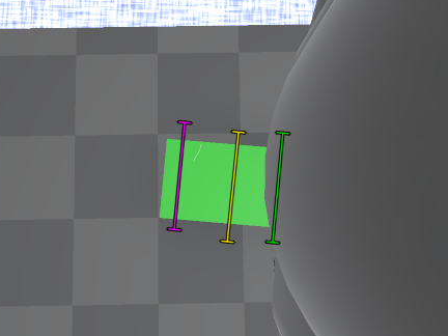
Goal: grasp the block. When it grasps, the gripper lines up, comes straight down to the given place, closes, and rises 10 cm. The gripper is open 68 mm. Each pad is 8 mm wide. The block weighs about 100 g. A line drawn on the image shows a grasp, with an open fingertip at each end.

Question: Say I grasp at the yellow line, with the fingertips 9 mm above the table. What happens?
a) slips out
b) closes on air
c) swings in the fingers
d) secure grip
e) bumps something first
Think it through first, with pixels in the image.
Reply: Open fingertips: (227, 241) and (238, 132)
Way in: clear.
The fingers overlap it by 25 mm from their tips.
Width at the pads: 42 mm
Once gripped, the pads press on it head-on.
Weight: about 100 g
Center of mass: (232, 184), 1 mm horizontally from the middle of where it's gripped
The pads can hold that.
Answer: d
